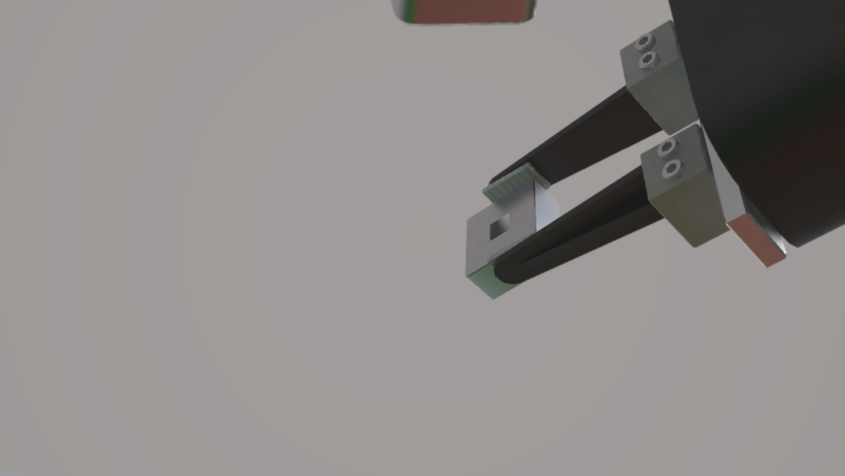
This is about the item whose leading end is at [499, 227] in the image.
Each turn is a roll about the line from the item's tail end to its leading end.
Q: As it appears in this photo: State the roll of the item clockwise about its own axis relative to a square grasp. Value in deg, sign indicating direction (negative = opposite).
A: 0.0
